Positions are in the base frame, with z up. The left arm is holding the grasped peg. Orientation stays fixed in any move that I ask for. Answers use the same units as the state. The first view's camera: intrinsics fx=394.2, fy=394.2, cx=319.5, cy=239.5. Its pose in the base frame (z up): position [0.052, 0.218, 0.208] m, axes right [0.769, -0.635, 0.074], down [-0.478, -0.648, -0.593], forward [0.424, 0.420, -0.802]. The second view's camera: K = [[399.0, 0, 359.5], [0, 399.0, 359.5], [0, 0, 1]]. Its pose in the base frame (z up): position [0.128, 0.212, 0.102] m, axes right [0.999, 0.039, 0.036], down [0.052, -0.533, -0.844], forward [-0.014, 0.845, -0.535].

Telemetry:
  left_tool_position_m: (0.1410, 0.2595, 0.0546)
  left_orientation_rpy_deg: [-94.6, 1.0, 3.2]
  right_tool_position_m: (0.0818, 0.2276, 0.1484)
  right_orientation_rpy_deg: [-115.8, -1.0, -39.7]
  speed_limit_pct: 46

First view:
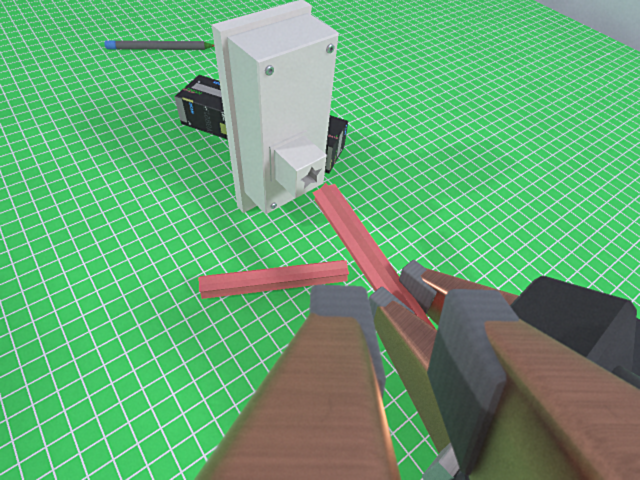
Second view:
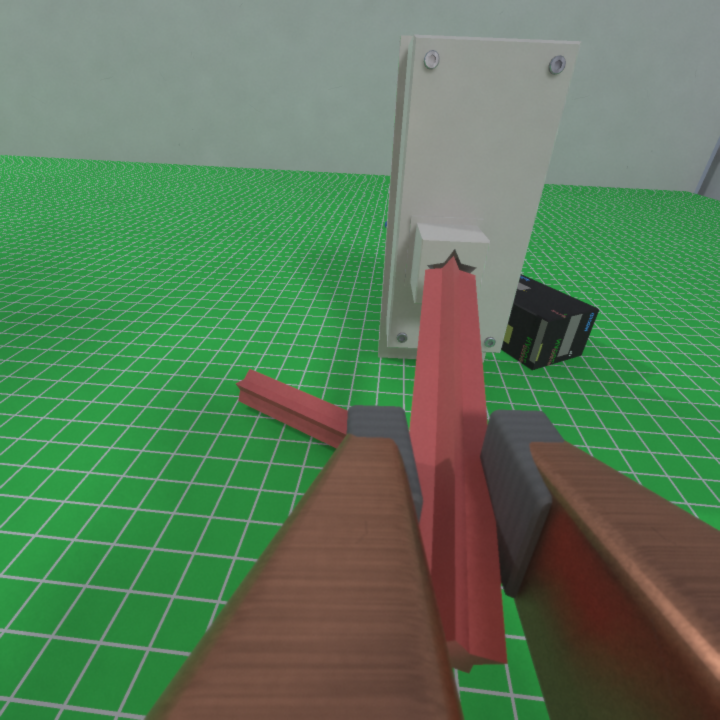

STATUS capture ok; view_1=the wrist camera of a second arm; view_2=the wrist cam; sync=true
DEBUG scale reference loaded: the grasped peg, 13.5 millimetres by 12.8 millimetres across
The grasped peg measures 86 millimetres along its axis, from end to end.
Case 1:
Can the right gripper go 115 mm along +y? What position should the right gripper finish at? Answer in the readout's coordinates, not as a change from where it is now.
(0.0818, 0.3426, 0.1484)

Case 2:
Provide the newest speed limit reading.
46%
